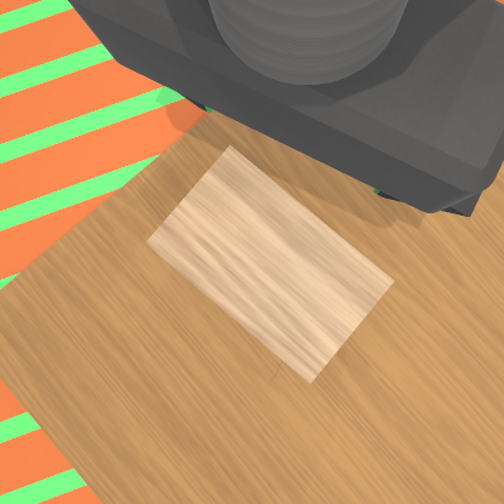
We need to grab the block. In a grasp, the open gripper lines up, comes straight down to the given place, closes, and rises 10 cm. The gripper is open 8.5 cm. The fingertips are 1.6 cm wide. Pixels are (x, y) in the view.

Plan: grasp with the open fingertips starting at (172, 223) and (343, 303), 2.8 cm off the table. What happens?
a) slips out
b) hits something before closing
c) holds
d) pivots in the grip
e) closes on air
b
